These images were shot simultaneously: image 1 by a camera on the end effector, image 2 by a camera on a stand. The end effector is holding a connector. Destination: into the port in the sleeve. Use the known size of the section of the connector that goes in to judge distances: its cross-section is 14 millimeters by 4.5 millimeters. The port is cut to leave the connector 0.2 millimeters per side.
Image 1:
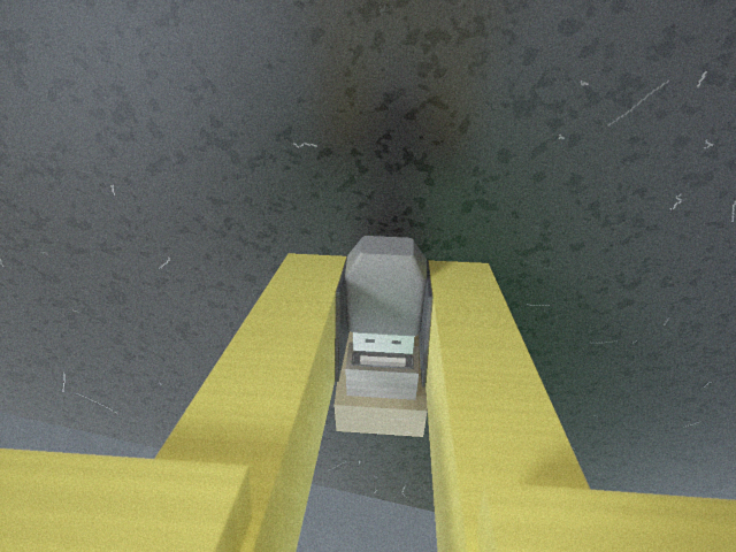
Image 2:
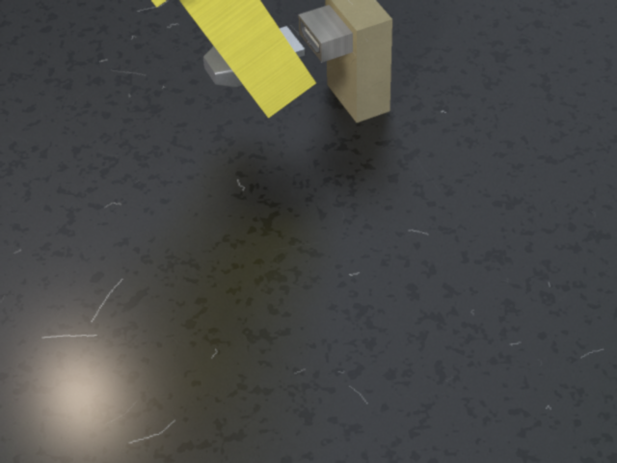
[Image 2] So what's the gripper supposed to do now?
It's lined up and straight, so slide it straight in.
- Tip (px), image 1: (383, 345)
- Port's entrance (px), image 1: (382, 357)
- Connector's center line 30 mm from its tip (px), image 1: (386, 253)
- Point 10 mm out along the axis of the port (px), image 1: (383, 332)
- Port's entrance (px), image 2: (310, 38)
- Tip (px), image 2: (296, 42)
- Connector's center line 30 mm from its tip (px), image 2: (215, 68)
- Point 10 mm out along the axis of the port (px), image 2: (283, 47)
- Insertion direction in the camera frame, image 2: [0.90, -0.34, 0.28]
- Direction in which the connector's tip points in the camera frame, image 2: [0.90, -0.33, 0.28]
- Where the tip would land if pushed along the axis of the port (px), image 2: (310, 38)
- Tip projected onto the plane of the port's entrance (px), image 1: (382, 357)
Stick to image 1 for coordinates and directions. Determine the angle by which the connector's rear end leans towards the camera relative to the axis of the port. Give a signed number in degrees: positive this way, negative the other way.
0
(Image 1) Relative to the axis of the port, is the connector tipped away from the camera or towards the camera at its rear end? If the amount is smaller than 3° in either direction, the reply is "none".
none
